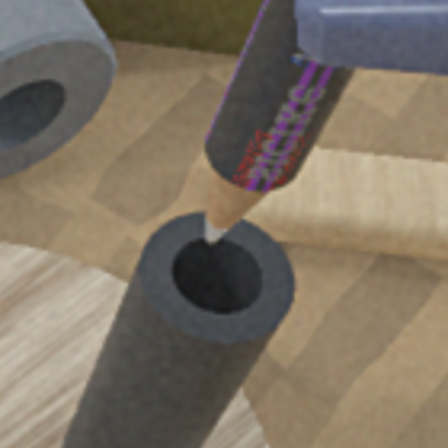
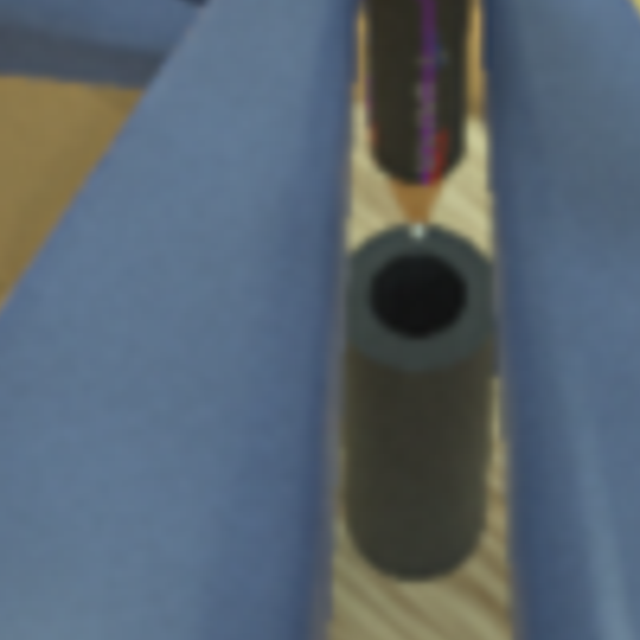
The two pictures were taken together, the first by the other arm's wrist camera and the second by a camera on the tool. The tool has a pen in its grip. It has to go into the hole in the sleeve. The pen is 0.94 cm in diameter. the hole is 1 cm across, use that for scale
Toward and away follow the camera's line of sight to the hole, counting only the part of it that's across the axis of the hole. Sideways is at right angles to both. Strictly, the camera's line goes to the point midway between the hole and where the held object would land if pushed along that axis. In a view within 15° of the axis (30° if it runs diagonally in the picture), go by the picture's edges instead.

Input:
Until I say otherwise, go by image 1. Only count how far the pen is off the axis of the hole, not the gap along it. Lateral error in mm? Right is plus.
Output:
-2.3 mm
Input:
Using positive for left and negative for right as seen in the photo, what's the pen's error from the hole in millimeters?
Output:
+2.3 mm
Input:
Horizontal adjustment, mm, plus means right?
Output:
2.3 mm
